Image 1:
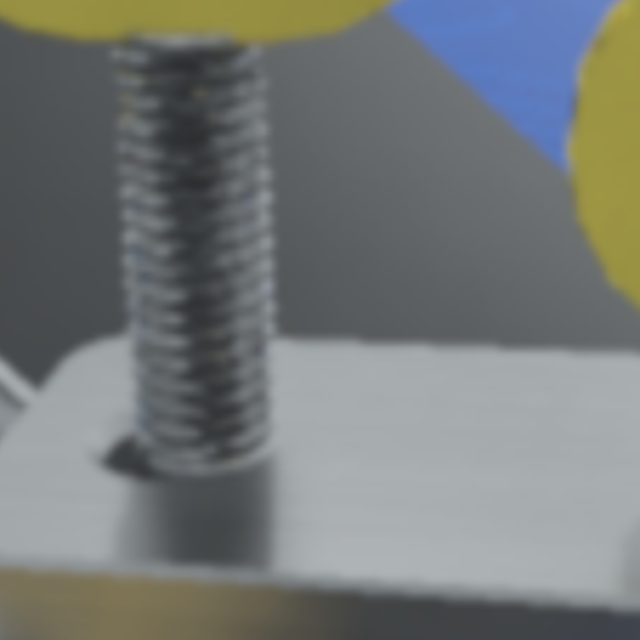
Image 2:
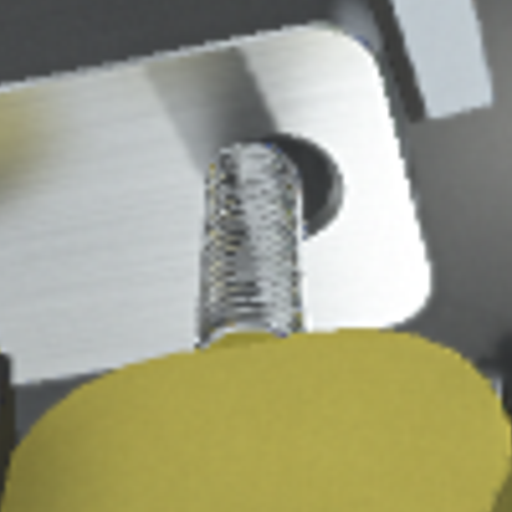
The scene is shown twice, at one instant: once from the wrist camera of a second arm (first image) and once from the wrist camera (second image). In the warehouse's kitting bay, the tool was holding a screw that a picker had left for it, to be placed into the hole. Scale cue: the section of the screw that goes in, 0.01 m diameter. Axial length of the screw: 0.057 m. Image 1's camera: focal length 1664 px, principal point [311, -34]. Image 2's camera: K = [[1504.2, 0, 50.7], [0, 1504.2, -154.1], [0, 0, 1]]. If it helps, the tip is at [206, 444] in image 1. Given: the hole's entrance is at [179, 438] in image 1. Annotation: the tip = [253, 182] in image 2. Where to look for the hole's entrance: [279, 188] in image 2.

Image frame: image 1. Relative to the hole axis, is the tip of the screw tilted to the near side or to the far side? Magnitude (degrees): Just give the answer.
far side, 1°
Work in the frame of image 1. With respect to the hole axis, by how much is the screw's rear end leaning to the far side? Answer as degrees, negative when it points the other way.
-1
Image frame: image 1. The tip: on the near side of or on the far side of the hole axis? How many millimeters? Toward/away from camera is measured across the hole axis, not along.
near side, 2.2 mm
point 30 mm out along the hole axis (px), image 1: [160, 22]
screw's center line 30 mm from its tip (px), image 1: [188, 21]
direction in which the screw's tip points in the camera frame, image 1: [0.03, 0.99, 0.17]
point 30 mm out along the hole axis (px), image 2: [286, 384]
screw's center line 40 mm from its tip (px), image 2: [252, 458]
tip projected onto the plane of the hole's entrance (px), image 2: [253, 179]
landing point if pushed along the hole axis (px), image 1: [207, 450]
